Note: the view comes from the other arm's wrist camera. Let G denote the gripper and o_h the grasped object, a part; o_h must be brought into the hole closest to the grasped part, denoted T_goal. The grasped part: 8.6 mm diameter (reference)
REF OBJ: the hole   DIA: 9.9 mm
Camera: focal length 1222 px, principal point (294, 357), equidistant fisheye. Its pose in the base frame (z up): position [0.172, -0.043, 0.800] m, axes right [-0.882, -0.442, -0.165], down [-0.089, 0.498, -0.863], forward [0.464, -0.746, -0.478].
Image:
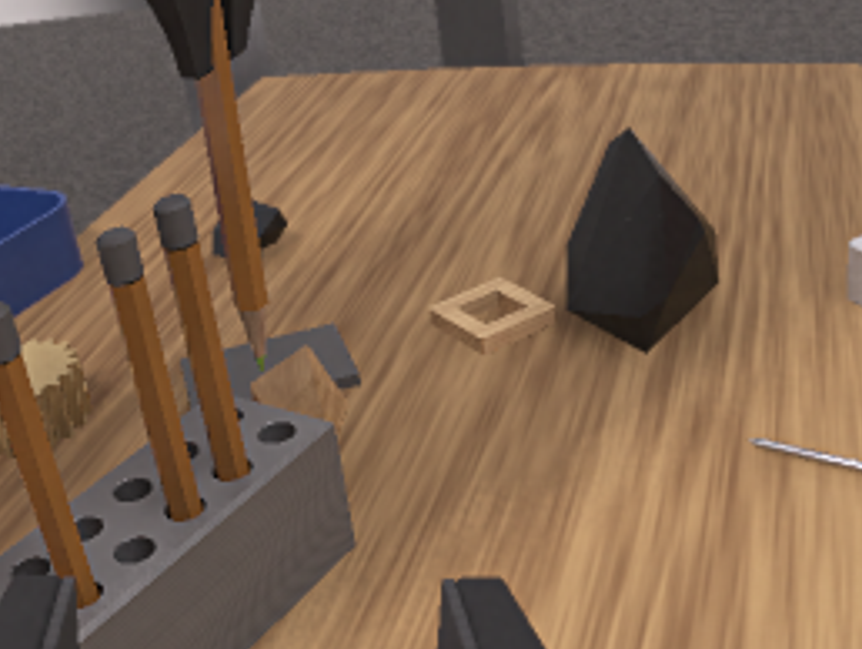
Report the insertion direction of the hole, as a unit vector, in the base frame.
[0.00, 0.00, -1.00]

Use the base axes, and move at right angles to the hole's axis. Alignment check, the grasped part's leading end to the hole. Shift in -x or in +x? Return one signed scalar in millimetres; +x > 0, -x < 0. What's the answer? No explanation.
-0.4

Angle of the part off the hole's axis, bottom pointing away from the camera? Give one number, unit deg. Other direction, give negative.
-1

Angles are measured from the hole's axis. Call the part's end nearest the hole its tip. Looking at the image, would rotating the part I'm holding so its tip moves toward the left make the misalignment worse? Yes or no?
Yes

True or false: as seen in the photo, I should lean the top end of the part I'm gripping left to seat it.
True

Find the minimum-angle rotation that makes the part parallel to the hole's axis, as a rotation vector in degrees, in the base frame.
[-2, 1, 0]

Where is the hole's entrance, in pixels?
(276, 432)

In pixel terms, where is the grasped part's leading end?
(262, 371)

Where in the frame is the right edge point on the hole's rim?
(295, 428)

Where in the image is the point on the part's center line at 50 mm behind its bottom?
(230, 181)

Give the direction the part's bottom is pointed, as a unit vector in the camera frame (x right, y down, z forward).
[0.14, 0.88, 0.46]

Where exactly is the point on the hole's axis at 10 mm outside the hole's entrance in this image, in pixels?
(269, 398)

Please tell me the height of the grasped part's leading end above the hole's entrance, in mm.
18.0 mm

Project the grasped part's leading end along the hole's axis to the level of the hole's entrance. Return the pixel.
(275, 432)
